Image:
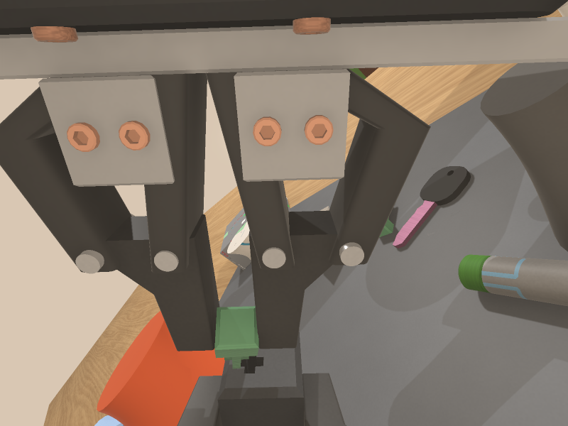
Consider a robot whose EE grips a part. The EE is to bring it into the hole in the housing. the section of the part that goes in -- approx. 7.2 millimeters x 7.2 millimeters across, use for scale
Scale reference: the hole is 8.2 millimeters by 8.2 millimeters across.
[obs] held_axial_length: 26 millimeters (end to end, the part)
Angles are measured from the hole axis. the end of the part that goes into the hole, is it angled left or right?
left
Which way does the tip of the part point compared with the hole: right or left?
Left
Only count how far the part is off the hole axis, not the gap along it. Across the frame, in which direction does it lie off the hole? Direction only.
left
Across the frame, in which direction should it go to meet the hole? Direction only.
right
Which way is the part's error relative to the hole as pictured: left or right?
Left
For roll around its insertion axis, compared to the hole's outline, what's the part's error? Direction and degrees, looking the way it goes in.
Counterclockwise 6°
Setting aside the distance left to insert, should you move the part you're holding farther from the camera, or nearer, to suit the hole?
Farther
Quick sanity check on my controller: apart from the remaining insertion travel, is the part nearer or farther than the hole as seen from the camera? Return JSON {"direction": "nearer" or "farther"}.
{"direction": "nearer"}
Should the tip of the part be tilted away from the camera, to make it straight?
No
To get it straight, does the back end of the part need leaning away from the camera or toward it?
Away from the camera
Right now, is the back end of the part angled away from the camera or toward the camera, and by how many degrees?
Toward the camera, 26 degrees
